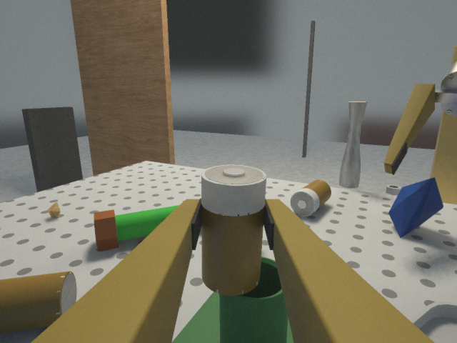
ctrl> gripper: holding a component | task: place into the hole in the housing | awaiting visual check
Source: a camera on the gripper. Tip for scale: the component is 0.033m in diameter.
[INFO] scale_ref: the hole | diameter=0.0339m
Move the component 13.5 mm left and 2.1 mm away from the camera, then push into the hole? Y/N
No. That move goes the wrong way. Swing the component's top 2° away from the camera, pivoting on its tip. Move the component 13.5 mm right and 2.1 mm away from the camera. Then push it straight in.
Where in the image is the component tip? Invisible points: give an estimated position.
(230, 275)
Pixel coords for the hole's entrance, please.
(254, 274)
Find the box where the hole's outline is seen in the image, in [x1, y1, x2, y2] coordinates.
[225, 258, 284, 295]
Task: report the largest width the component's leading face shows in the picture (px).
58 px
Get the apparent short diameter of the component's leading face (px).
38 px
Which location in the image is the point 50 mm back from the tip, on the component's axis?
(233, 193)
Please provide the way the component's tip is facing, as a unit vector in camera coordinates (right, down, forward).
[-0.03, 0.95, 0.30]
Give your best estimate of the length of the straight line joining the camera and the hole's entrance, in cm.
17.6 cm
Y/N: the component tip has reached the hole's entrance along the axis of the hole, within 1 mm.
yes
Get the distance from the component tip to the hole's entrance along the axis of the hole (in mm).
0.9 mm
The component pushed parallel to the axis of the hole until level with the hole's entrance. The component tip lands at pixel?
(230, 276)
